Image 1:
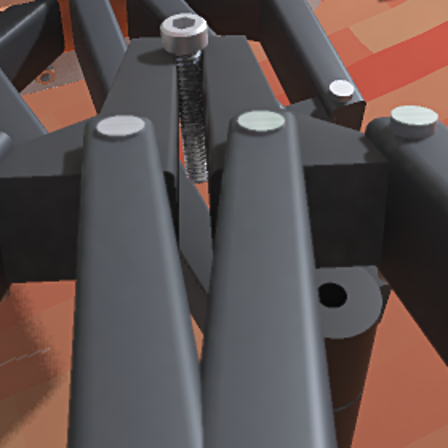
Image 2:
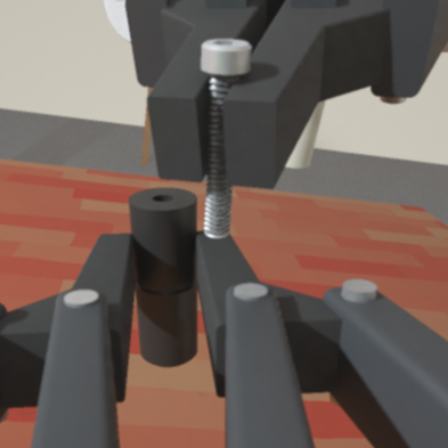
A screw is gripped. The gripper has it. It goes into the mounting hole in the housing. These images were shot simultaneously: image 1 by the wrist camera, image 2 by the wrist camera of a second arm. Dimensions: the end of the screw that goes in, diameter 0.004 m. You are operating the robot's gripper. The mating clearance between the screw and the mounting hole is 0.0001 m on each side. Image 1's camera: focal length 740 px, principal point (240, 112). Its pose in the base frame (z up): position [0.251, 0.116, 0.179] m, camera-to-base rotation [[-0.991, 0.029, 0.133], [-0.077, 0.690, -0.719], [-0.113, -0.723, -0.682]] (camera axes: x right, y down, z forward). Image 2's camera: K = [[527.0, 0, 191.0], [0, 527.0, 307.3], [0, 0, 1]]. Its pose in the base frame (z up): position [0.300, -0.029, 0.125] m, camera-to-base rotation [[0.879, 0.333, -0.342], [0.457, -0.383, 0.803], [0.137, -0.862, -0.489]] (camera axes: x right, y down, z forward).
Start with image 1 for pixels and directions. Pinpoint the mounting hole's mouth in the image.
(331, 295)
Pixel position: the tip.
(198, 176)
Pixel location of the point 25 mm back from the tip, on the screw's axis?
(184, 32)
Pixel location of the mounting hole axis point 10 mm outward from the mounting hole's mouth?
(338, 245)
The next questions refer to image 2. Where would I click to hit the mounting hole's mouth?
(162, 198)
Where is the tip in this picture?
(217, 233)
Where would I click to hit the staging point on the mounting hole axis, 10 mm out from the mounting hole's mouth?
(160, 147)
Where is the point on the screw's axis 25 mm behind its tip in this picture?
(226, 55)
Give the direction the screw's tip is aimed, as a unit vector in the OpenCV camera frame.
[-0.02, 0.81, 0.59]
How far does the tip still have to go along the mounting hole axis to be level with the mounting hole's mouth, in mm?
3 mm
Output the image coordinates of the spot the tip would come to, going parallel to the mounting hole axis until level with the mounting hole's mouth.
(216, 252)
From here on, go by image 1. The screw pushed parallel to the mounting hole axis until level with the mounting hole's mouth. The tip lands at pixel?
(199, 191)
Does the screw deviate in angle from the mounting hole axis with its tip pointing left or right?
right
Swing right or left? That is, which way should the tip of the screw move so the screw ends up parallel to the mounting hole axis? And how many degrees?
left, 4°
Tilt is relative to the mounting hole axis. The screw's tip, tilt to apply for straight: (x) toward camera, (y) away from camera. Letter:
y
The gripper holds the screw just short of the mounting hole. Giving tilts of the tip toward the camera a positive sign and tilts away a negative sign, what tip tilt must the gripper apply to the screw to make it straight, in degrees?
-4°
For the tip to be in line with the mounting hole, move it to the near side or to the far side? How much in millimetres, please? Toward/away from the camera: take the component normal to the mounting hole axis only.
near side, 18 mm
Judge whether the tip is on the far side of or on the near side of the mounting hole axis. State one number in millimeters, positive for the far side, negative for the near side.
18
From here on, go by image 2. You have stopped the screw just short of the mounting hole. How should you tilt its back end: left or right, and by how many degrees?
Left, 2°
